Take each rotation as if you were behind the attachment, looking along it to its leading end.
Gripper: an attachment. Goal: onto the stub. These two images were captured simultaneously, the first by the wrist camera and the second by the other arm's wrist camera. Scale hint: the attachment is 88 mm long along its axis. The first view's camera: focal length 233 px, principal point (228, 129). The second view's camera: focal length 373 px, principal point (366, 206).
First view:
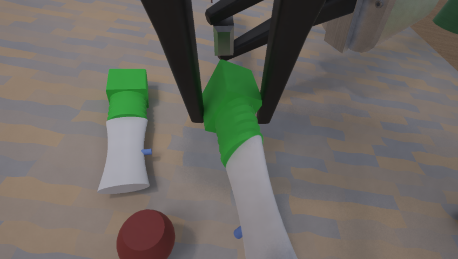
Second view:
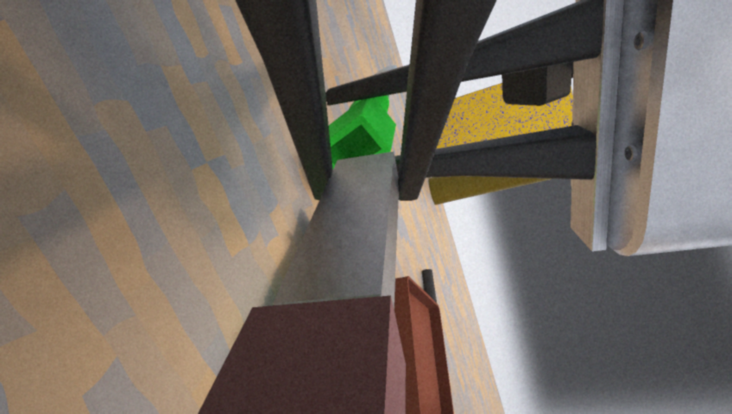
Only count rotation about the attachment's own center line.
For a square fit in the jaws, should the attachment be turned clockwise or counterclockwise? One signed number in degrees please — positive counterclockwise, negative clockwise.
27
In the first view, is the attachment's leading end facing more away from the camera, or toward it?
Away
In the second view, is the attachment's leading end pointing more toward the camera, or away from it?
Toward
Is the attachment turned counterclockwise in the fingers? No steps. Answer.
No
